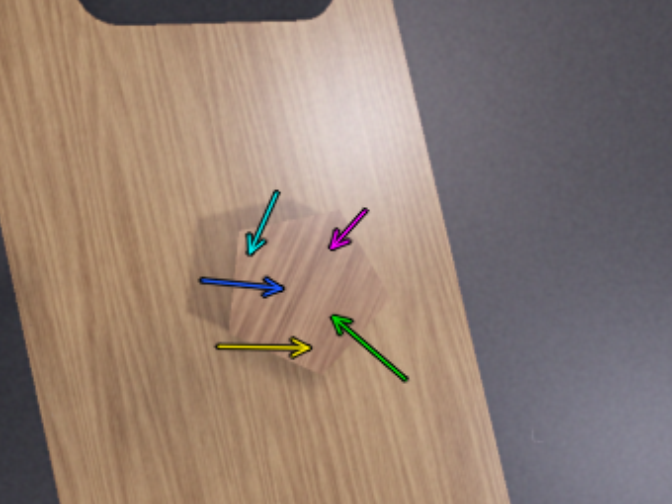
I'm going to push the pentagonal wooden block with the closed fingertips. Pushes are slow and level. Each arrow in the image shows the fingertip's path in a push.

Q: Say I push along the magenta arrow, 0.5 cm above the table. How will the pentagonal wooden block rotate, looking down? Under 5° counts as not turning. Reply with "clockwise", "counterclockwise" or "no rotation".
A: no rotation
